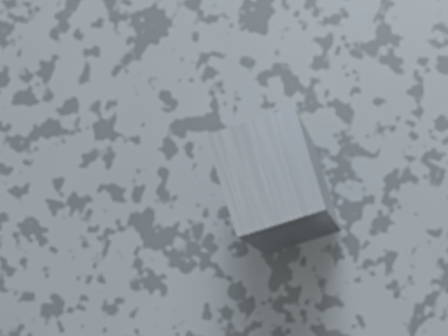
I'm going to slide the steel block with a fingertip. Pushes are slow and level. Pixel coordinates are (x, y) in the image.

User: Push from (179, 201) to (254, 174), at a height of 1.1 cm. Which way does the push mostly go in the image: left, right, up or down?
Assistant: right

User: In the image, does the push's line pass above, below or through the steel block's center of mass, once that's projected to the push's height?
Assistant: Above it

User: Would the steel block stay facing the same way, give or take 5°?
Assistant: No.
